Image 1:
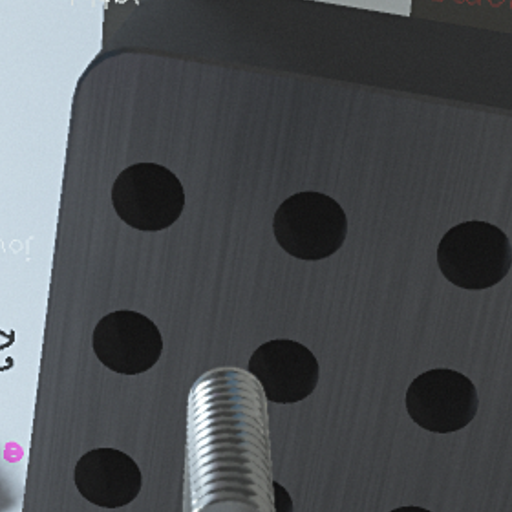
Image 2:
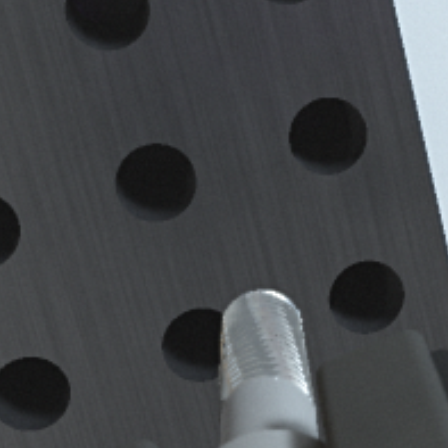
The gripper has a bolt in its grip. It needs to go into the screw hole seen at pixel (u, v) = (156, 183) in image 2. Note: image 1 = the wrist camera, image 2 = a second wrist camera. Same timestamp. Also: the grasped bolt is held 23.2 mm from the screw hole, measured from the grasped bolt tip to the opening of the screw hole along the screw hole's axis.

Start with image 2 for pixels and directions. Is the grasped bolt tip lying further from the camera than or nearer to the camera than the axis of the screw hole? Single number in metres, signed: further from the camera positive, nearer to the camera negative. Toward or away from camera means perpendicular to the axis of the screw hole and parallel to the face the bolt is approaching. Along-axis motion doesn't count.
0.011
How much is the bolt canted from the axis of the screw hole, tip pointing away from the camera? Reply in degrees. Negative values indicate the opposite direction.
-1
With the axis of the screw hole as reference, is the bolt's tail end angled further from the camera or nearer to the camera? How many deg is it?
Further, 1 deg
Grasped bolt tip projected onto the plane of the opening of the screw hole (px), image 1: x=244, y=286
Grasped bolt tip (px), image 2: x=261, y=326
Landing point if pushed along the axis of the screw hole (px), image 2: x=236, y=254
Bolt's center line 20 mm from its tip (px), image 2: x=268, y=422
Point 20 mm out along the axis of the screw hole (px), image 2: x=164, y=233
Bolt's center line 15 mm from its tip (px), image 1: x=228, y=503
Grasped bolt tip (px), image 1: x=227, y=398
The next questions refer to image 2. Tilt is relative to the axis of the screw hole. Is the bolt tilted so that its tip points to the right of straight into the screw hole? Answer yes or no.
yes
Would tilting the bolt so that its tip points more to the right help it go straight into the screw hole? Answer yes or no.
no
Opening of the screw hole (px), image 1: x=283, y=371
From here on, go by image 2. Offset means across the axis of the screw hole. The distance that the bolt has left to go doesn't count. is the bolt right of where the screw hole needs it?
yes
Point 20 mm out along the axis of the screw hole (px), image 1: x=276, y=479
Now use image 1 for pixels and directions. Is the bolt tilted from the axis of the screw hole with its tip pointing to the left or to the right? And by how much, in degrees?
Left, 6 deg
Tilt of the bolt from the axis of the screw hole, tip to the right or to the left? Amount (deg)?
Left, 6 deg
